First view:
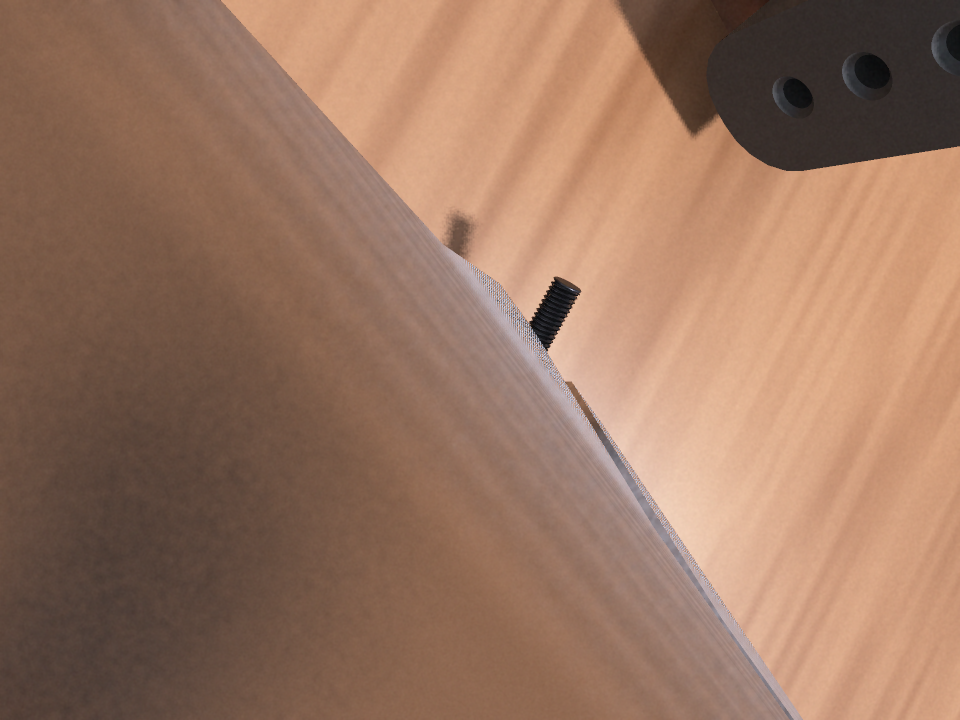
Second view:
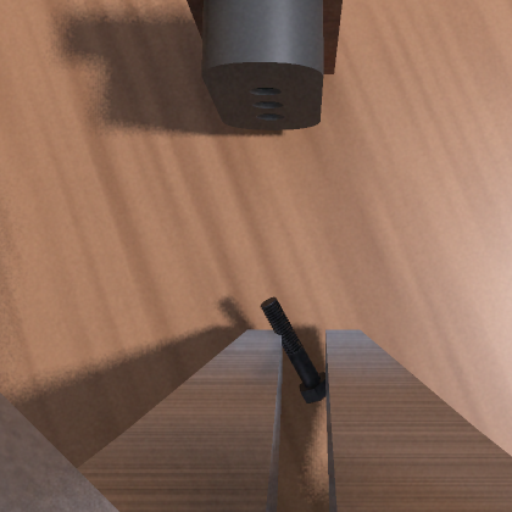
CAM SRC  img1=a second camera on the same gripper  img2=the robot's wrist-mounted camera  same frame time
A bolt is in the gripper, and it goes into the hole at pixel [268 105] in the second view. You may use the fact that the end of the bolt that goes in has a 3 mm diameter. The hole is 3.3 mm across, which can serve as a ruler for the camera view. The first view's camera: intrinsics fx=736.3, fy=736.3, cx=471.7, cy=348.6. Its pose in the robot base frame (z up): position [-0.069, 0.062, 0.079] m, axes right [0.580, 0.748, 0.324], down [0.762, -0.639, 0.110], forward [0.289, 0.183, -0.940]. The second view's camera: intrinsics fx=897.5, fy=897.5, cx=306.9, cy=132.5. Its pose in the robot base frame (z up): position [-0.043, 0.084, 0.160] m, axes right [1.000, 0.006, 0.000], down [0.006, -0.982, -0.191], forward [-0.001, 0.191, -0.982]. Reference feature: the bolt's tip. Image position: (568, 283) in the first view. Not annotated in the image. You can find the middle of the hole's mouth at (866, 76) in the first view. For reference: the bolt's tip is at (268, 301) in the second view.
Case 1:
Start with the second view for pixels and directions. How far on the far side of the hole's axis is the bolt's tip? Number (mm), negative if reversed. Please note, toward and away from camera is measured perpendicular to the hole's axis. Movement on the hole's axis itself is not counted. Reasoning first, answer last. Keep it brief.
The second view: tip at (268, 301), hole at (268, 105)
The first view: tip at (568, 283), hole at (866, 76)
Let g be the gap along the axis, d the offset away from the second view's camera, and s the offset to the right in the second view
s ≈ 0.3 mm
In the second view it looks 31.0 mm out along the axis: 0.98 g + 0.22 d = 31.0
In the first view it looks 28.1 mm out along the axis: 0.73 g + 0.62 d + 0.28 s = 28.1
Solving: g = 29.2 mm, d = 10.8 mm
Answer: +10.8
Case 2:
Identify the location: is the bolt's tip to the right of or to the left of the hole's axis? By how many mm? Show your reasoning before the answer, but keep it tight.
Tip at (268, 301), hole at (268, 105)
Gap along the axis ≈ 29.5 mm
Pushed straight in, it lands at (269, 119)
Its miss has a component of 1.6 px right
Scale that way ≈ 6.32 px/mm
Offset = 1.6 / 6.32 = 0.3 mm
Answer: 0.3 mm right
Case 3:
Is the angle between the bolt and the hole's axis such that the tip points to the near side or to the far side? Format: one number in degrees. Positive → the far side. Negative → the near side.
-20
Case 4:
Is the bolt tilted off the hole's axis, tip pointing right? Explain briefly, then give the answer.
Tip at (268, 301)
10 mm back along its center line: (297, 354)
If it were straight, that would be at (267, 367)
The difference has a component of 30.2 px right
At about 6.34 px/mm, that's 30.2 / 6.34 = 4.8 mm
Its back end leans asin(4.8 / 10) = 29° that way, so its tip points left
Answer: no
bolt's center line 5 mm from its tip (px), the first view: (542, 329)
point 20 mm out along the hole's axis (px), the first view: (709, 216)
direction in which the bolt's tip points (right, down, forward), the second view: [-0.46, -0.87, -0.16]
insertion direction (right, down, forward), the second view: [0.00, -0.98, 0.19]
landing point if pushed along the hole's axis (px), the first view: (779, 99)
